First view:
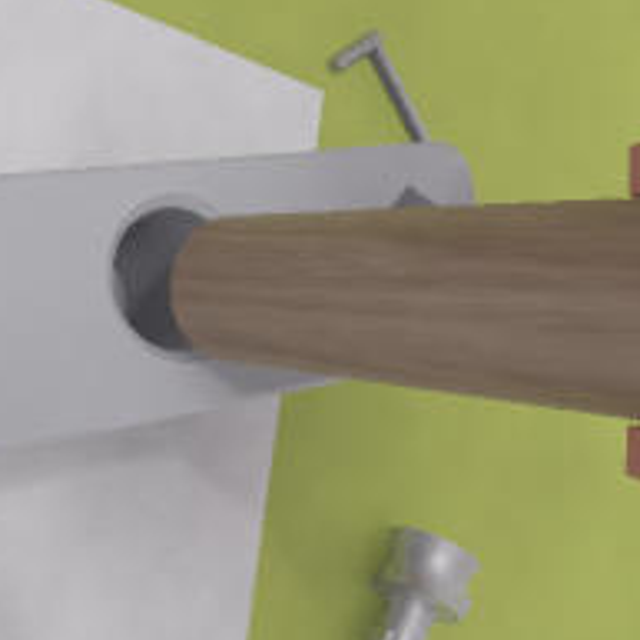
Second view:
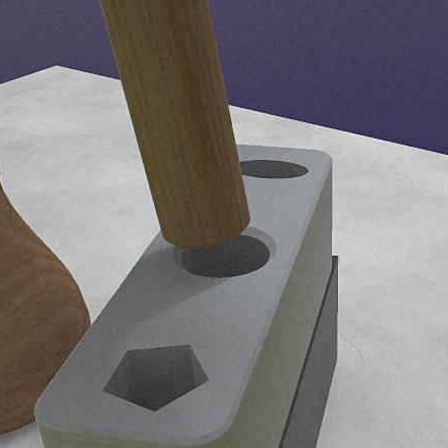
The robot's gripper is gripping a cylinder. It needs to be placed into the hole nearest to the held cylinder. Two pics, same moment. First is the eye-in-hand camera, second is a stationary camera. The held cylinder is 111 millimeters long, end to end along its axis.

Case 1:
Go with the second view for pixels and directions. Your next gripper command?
Tilt the cylinder's tail end 6 degrees right and 5 degrees to the near side, pivoting on its leading end. Shift the cylinder 4.1 mm right and 2.4 mm to the far side. Then slide it straight in.
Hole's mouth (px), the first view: (183, 277)
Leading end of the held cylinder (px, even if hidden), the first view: (227, 288)
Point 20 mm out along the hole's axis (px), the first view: (248, 262)
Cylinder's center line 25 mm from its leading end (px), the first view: (315, 292)
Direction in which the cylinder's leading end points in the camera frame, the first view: [-0.55, -0.04, 0.83]
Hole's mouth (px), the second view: (225, 249)
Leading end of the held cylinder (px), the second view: (208, 231)
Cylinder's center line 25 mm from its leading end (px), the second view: (187, 143)
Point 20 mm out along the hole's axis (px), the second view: (219, 184)
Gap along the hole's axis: 7.4 mm
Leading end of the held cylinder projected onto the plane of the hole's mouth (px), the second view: (210, 255)
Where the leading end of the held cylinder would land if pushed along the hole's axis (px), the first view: (204, 293)

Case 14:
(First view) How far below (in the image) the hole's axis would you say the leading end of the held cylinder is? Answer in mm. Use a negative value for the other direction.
3.3

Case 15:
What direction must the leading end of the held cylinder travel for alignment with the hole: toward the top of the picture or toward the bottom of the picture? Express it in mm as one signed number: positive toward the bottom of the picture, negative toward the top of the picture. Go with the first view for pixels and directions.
-3.3
